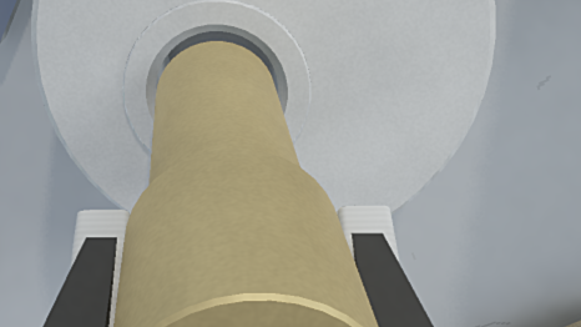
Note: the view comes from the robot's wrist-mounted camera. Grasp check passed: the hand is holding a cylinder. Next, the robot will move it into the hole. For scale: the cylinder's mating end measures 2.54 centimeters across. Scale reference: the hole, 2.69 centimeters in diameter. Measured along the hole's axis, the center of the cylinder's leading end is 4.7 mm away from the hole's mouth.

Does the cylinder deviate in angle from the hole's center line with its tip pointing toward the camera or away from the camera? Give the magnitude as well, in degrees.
Away, 1 deg

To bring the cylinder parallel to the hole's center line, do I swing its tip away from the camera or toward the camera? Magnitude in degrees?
Toward, 1 deg

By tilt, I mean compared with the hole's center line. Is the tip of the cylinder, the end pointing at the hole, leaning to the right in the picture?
No

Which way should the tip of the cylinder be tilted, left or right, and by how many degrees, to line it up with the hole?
Right, 4 degrees

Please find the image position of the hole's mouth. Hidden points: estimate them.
(216, 94)

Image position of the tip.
(216, 100)

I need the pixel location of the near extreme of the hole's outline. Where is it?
(222, 34)

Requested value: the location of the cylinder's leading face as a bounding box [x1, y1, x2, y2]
[155, 41, 275, 155]

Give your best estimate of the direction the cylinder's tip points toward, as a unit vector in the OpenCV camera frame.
[-0.06, -0.48, 0.88]

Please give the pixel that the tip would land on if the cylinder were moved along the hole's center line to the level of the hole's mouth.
(216, 92)

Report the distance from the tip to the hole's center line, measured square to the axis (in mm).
0 mm
